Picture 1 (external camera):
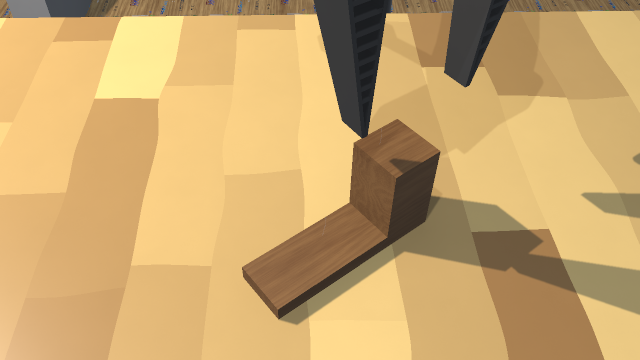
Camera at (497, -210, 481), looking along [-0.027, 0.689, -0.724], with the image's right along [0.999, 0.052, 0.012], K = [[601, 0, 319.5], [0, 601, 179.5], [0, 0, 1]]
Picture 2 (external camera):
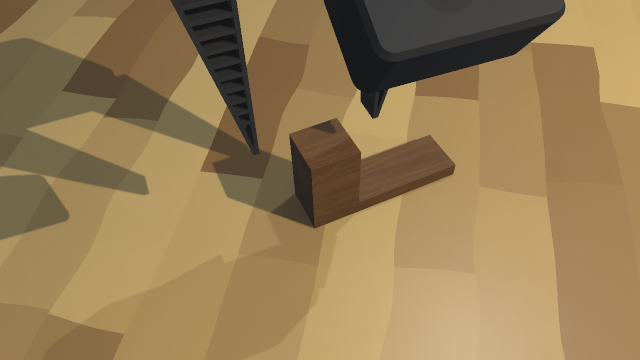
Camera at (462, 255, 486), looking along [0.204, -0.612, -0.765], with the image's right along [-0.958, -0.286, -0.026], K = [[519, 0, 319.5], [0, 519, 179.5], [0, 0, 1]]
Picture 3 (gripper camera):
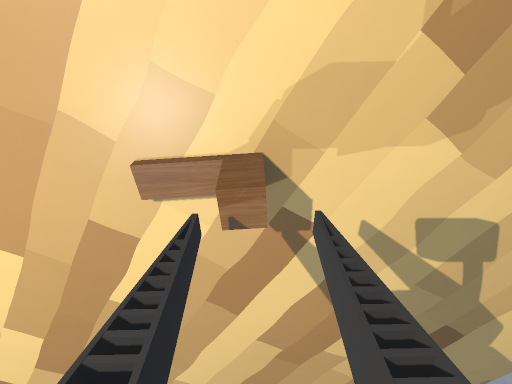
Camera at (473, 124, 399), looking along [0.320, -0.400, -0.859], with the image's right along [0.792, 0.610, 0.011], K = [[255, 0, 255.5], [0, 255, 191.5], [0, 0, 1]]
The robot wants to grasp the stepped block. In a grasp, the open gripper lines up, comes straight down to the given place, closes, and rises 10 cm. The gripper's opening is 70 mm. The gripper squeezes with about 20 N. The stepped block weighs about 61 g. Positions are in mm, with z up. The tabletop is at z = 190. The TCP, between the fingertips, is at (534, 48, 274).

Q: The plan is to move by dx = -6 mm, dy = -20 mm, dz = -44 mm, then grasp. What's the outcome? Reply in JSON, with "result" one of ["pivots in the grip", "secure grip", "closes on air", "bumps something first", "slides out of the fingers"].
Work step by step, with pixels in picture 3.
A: Open fingertips: (190, 202) and (279, 200)
Their height above the table: 40 mm
Way in: clear.
The fingers overlap it by 21 mm from their tips.
Width at the pads: 34 mm
Once gripped, the pads press on it head-on.
Weight: about 61 g
Center of mass: (224, 185), 17 mm horizontally from the middle of where it's gripped
The pads can hold that.
Answer: {"result": "secure grip"}

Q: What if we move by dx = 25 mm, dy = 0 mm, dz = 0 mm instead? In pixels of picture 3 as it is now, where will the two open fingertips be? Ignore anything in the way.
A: (232, 242) and (341, 239)

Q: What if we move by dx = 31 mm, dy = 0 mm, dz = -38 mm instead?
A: (242, 213) and (332, 211)
